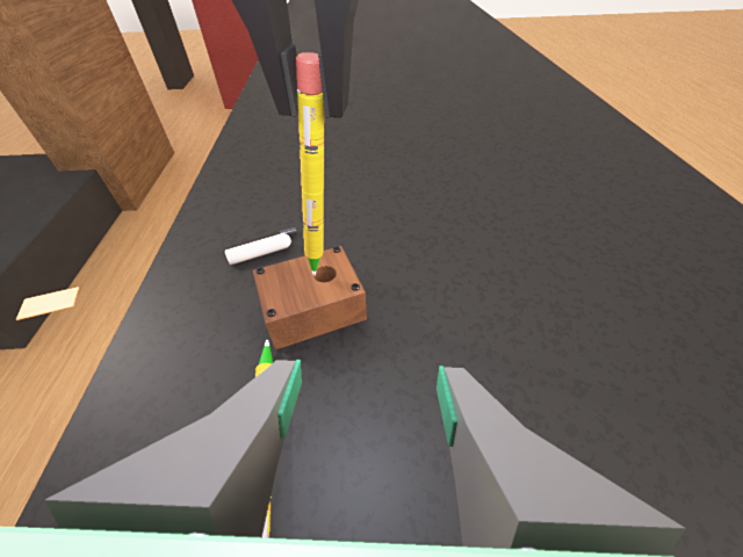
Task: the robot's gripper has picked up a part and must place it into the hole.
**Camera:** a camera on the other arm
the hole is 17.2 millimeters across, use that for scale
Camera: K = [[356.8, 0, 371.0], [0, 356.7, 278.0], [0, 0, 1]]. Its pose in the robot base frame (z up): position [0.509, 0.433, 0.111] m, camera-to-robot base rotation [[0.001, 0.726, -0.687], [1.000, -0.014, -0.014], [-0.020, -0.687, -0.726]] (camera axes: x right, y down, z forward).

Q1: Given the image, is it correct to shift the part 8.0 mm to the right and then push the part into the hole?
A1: Not yet. Tilt the part's tail end 7 degrees to the left and 3 degrees away from the viewer, pivoting on its bottom. Then make that move, and slide it straight in.

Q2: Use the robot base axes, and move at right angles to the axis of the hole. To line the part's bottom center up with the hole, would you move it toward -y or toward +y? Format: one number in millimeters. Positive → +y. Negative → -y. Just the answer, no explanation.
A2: 7.5

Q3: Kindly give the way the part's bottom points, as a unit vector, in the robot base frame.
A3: [-0.02, -0.13, -0.99]

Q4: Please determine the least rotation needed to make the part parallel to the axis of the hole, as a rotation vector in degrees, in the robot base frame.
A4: [7, -1, 0]

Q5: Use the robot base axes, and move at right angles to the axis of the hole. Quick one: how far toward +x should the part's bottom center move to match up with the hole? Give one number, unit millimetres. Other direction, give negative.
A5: -2.8

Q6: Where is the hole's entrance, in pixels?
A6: (325, 274)

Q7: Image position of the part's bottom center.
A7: (314, 275)

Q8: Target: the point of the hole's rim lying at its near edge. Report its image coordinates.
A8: (326, 282)

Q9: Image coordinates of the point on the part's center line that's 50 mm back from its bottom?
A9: (313, 221)

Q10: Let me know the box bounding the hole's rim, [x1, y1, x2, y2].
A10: [313, 265, 336, 282]

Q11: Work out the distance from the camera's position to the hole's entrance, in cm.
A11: 26.8 cm

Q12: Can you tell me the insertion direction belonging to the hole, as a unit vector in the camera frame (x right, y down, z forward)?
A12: [0.02, 0.69, 0.73]

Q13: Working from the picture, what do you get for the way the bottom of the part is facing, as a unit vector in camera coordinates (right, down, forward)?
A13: [-0.11, 0.67, 0.74]

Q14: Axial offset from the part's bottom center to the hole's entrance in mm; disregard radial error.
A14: 2.0 mm

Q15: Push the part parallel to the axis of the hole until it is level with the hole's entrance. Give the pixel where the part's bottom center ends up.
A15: (314, 276)

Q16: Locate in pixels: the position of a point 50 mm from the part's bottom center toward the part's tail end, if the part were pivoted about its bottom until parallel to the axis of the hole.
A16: (303, 220)
